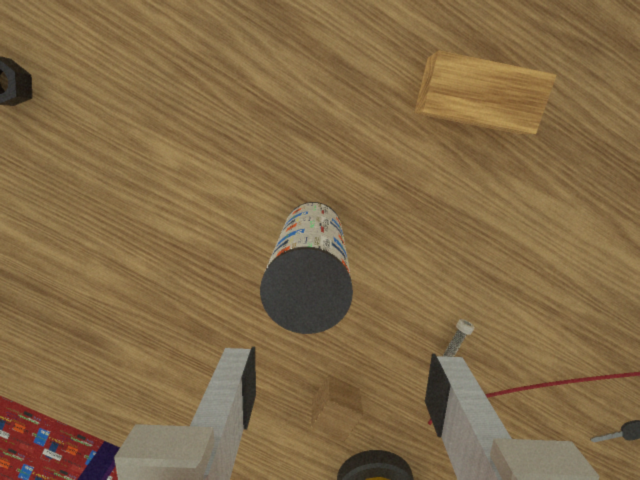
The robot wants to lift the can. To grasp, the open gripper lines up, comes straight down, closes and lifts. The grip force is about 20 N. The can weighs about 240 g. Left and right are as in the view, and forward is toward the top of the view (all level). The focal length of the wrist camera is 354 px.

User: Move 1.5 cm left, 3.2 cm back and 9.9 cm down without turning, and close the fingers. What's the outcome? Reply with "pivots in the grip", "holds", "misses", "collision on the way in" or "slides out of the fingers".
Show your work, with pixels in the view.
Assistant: Open fingertips: (263, 313) and (359, 317)
Their height above the table: 10.7 cm
Way in: clear.
The fingers overlap it by 2.7 cm from their tips.
They meet a corner or a slope.
That's too steep for friction to hold.
Answer: slides out of the fingers

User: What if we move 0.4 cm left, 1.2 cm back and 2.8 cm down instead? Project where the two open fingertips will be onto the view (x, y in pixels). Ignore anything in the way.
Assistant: (259, 354) and (399, 360)

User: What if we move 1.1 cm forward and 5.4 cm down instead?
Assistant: (275, 282) and (401, 287)

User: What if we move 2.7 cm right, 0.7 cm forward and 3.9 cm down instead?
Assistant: (327, 305) and (463, 311)

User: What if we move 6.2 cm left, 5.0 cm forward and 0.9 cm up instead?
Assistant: (40, 250) and (247, 258)
